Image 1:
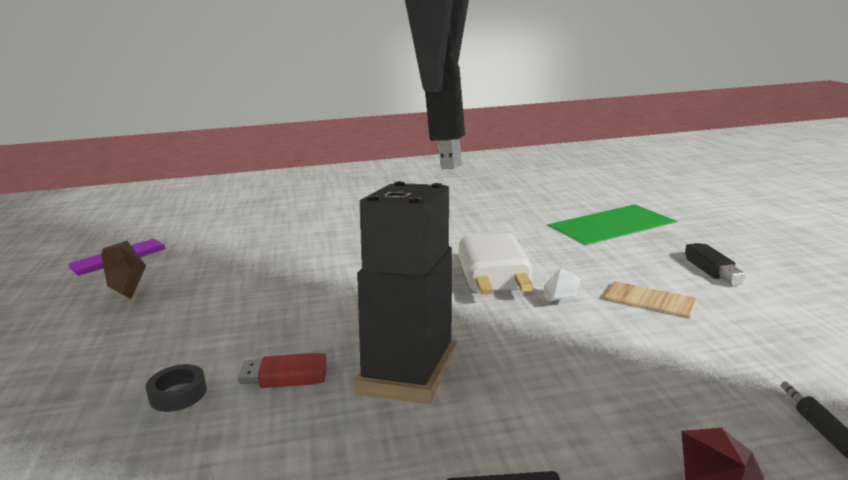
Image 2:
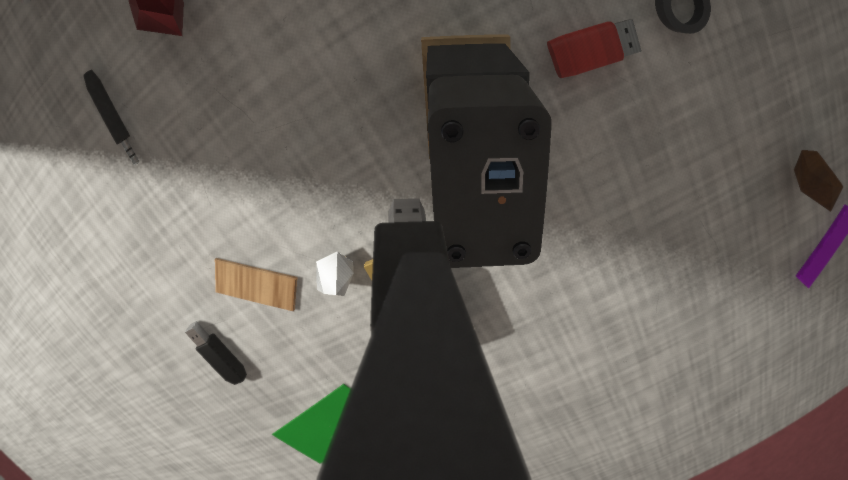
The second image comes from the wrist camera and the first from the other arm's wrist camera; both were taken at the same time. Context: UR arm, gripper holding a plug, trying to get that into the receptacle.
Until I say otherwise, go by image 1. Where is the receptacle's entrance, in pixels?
(396, 194)
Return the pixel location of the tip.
(450, 167)
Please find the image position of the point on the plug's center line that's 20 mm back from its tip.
(445, 118)
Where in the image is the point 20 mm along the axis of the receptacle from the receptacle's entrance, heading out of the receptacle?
(395, 147)
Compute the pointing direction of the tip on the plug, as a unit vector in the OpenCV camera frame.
[0.10, 0.96, 0.28]
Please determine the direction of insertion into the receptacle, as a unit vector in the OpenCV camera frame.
[0.00, 0.97, 0.26]
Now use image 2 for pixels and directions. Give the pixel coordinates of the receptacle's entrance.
(502, 175)
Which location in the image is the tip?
(406, 212)
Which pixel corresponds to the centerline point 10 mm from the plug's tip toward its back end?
(408, 236)
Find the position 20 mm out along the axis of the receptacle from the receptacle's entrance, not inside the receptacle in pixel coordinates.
(515, 220)
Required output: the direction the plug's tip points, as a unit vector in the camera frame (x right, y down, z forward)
[-0.07, -0.53, 0.84]
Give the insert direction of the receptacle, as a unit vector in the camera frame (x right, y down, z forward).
[0.02, -0.57, 0.82]
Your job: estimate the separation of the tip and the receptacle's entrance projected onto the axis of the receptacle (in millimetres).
12
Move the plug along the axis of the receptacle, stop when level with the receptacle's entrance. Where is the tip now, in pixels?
(409, 186)
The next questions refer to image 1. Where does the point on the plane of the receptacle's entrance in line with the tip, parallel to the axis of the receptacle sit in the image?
(450, 196)
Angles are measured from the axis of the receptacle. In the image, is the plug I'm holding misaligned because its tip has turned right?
Yes
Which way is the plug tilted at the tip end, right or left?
Right
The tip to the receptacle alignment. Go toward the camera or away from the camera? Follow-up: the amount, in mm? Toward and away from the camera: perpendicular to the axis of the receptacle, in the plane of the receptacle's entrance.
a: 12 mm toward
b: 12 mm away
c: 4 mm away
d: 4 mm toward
c
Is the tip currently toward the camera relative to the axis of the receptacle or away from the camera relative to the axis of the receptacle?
Toward
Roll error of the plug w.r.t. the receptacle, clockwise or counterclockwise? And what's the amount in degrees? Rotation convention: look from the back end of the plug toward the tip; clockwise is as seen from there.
4 degrees clockwise
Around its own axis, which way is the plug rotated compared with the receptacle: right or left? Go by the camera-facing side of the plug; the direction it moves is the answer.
Left
